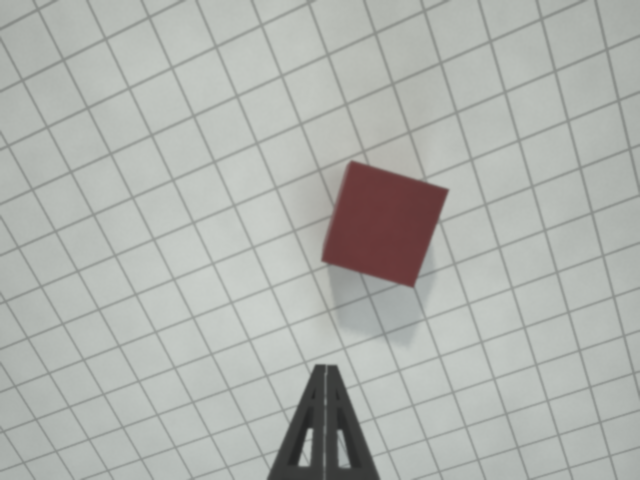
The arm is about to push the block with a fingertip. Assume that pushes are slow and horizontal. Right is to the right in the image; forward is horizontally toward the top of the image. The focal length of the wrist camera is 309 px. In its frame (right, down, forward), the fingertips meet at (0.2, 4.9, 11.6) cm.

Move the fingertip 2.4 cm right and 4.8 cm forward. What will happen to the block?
It slides, and turns counterclockwise by about 25° (seen from above).

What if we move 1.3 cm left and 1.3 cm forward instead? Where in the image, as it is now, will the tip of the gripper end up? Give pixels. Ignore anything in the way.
(291, 335)
